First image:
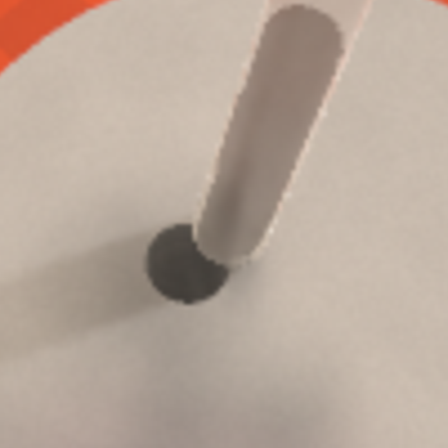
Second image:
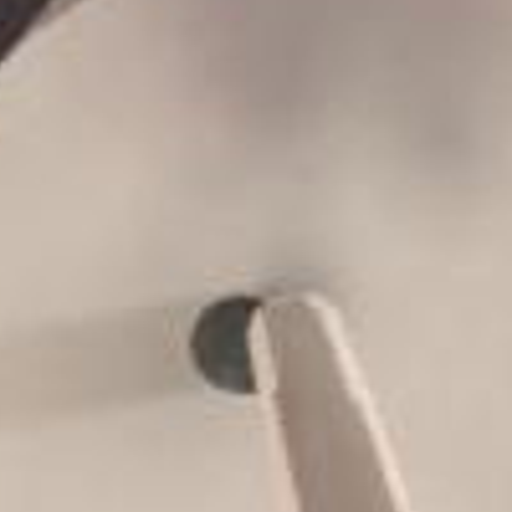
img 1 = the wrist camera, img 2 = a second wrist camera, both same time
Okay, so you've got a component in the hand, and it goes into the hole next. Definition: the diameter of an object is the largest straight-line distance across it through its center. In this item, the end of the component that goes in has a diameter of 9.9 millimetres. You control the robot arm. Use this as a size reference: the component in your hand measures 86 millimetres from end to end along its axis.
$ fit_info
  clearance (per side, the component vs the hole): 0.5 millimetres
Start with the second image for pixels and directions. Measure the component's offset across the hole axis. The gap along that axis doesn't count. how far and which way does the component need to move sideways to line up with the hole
5.3 mm left
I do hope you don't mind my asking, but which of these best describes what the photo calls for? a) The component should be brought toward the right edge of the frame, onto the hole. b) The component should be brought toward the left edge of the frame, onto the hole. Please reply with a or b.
b
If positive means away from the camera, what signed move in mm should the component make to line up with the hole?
+2.7 mm
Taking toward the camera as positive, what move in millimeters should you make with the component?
-2.7 mm
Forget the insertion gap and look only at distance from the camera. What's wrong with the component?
Too close to the camera.
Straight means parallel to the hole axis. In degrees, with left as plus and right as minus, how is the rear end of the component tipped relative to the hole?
-6°
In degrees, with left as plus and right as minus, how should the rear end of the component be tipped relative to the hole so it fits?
+6°
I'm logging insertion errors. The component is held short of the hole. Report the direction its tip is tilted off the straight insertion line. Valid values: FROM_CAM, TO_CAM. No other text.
FROM_CAM
